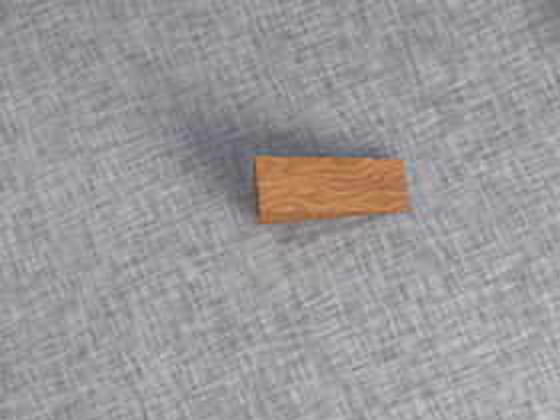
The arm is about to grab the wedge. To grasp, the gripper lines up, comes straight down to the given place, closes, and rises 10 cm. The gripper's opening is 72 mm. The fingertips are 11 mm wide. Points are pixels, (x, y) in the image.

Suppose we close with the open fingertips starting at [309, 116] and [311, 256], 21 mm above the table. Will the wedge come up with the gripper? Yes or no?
Yes
